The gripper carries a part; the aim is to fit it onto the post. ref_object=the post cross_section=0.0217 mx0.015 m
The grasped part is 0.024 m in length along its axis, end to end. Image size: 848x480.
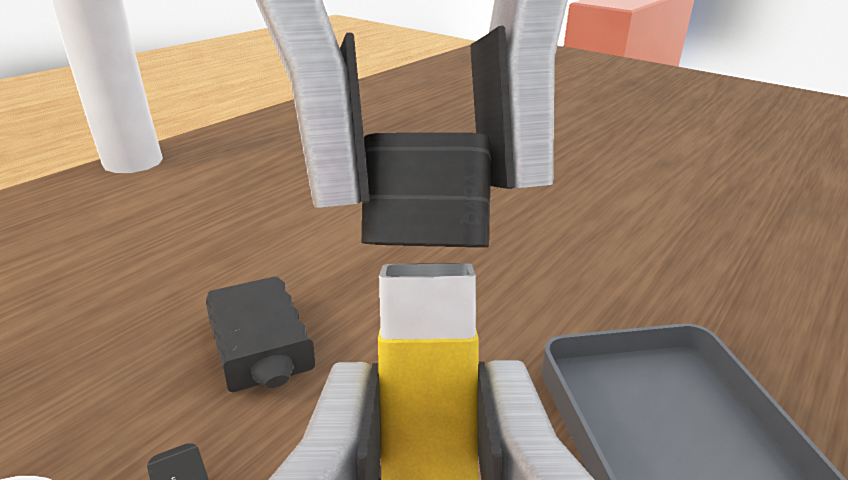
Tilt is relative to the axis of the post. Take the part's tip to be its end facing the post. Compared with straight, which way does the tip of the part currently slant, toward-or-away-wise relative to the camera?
Toward the camera

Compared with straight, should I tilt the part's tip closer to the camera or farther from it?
Farther from the camera.

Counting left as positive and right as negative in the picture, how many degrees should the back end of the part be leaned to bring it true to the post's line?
2°

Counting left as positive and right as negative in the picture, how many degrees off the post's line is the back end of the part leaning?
-2°

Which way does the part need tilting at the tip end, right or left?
Right
